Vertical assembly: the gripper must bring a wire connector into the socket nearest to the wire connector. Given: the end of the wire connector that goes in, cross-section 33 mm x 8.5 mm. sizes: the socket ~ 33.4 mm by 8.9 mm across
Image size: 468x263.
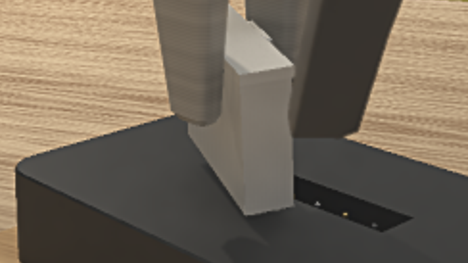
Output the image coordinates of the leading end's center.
[237, 168]
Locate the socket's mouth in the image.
[318, 195]
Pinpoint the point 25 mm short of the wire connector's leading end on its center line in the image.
[231, 39]
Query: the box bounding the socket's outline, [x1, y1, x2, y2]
[231, 164, 414, 232]
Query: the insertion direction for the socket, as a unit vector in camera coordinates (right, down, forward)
[0.01, 0.96, 0.29]
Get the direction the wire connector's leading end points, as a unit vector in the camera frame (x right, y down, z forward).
[0.09, 0.91, 0.40]
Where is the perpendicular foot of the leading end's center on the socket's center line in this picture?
[319, 179]
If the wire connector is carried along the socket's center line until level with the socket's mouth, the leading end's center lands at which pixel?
[236, 184]
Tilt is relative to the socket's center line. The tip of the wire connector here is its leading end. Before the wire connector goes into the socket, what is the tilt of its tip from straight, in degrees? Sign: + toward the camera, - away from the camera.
-7.4°
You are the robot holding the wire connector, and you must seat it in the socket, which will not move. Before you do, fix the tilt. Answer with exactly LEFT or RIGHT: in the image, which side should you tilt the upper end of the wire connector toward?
RIGHT
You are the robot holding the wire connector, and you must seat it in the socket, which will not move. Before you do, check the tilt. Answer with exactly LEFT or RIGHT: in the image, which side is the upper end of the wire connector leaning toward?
LEFT
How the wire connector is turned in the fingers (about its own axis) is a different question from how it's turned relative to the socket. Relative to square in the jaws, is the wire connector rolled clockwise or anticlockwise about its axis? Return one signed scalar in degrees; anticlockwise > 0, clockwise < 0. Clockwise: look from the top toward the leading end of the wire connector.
-27.6
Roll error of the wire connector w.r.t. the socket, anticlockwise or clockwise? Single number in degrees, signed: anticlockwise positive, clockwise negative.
-27.7
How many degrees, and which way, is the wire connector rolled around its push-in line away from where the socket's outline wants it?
27.7° clockwise.
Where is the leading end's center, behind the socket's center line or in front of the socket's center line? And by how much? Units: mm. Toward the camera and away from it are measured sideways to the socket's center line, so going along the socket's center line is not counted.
behind, 3 mm
